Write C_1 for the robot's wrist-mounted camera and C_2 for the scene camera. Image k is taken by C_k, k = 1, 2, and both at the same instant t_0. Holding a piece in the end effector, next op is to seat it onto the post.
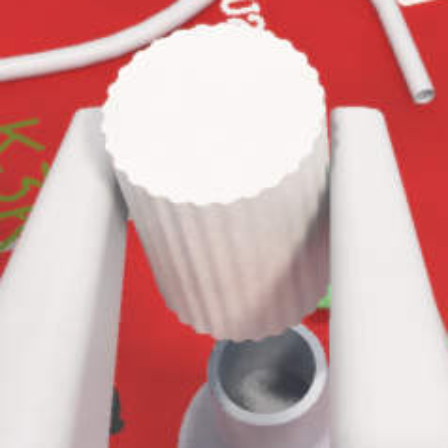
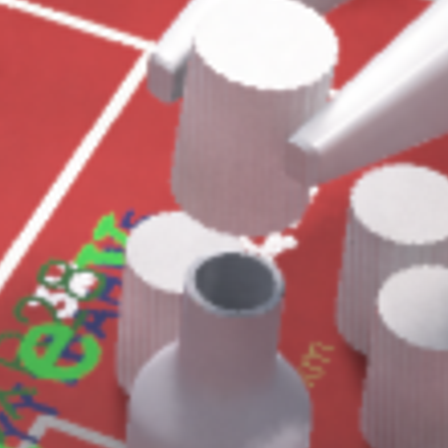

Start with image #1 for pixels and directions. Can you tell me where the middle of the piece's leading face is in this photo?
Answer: [246, 258]

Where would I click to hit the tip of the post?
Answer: [266, 367]

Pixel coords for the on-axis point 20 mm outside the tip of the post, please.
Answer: [259, 302]

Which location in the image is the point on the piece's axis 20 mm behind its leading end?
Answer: [227, 171]

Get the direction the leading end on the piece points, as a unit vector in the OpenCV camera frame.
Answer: [0.04, 0.56, 0.83]

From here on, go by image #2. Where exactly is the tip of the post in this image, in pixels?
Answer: [234, 281]

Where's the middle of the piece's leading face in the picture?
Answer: [239, 188]

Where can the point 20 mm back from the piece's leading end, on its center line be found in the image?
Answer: [255, 96]

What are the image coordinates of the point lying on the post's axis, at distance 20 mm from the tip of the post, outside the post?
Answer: [244, 192]

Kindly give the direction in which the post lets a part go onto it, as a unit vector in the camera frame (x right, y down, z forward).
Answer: [-0.05, 0.80, 0.60]

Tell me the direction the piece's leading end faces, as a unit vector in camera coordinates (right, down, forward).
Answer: [-0.10, 0.79, 0.61]

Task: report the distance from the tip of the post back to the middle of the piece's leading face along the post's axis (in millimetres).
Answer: 24.4

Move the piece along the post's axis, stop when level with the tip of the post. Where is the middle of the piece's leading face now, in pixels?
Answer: [227, 297]

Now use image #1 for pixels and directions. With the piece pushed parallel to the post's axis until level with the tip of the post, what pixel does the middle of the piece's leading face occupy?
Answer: [256, 342]

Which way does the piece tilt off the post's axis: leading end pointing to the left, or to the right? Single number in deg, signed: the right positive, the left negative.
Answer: 2.6

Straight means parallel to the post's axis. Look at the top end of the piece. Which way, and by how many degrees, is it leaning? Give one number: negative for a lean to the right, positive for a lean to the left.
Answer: +2.6°

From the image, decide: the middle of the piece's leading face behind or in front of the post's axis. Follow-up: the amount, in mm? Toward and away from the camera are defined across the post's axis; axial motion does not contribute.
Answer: 4.1 mm behind

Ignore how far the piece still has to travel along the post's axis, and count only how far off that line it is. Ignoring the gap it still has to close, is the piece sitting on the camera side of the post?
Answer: No

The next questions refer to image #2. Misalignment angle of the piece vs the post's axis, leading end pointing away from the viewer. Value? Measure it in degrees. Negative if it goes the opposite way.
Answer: 0.6

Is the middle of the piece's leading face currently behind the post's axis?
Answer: no

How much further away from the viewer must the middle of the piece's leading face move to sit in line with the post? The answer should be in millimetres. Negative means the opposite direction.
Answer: 4.1

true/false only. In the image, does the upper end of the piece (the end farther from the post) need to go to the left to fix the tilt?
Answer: true

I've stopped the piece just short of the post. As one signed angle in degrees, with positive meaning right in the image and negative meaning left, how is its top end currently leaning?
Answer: 2.6°
